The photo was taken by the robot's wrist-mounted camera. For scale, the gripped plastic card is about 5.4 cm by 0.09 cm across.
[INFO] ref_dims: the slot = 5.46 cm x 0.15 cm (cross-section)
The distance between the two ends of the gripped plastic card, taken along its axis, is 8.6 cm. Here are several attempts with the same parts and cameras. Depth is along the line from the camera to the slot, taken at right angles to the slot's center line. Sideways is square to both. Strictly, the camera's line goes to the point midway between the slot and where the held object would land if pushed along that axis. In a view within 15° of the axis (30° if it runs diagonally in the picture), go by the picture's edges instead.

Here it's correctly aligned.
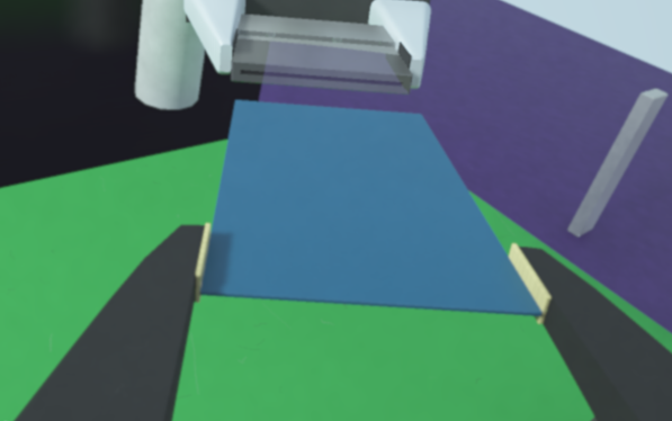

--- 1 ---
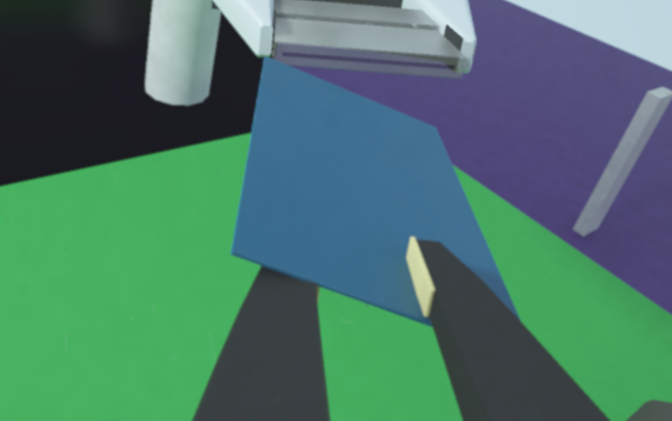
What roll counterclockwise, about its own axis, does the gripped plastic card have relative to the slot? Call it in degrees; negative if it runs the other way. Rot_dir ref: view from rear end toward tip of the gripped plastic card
-19
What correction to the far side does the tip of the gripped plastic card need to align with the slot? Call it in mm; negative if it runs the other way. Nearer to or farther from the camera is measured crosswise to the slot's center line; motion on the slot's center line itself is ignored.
-0.6
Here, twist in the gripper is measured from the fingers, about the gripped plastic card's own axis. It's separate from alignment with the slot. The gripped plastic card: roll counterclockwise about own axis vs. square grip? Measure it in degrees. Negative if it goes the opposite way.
-19
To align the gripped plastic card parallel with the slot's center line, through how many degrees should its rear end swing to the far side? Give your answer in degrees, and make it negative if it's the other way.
-3
